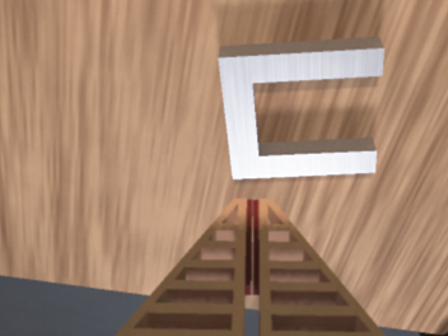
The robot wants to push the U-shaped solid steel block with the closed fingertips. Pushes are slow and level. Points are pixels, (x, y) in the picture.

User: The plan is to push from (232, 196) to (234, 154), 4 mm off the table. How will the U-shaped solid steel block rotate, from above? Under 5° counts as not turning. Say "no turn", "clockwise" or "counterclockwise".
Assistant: clockwise
